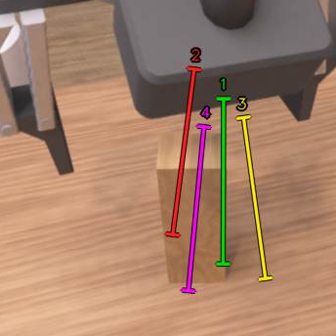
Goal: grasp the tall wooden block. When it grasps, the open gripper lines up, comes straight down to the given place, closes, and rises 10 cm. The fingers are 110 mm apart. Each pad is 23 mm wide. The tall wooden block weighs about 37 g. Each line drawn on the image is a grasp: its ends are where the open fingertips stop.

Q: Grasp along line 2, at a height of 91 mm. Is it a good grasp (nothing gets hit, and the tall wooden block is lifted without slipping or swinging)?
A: No.
